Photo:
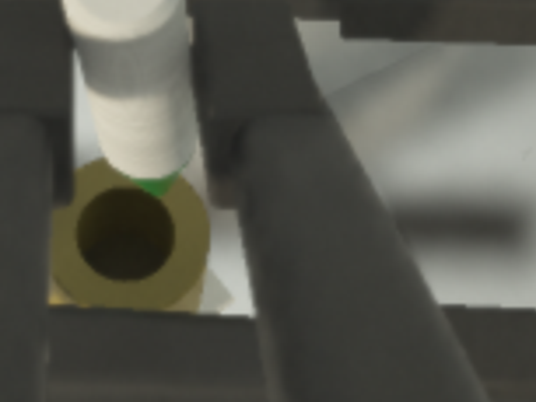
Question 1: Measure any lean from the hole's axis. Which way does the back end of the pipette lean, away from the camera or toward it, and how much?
Toward the camera, 2 degrees.
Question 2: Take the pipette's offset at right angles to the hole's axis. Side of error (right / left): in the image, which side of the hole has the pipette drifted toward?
Right
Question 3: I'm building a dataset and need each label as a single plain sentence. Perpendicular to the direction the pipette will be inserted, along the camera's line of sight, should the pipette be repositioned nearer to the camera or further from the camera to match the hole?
It should be repositioned nearer to the camera.
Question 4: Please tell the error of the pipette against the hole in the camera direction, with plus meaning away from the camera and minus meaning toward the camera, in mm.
+2.7 mm
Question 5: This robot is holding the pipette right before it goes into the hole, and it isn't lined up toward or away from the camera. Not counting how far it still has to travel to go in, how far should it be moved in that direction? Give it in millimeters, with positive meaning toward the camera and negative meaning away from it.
+2.7 mm
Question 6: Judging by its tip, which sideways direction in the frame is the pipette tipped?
Right
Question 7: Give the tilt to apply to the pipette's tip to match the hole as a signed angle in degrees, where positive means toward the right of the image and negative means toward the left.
-5°
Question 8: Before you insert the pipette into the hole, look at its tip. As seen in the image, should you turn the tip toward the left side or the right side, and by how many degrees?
The left side, 5 degrees
